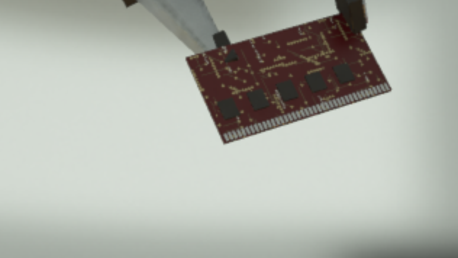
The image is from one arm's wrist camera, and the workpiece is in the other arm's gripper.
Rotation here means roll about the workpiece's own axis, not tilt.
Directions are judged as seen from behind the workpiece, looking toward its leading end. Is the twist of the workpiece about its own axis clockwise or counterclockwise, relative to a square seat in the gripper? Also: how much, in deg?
counterclockwise, 16°
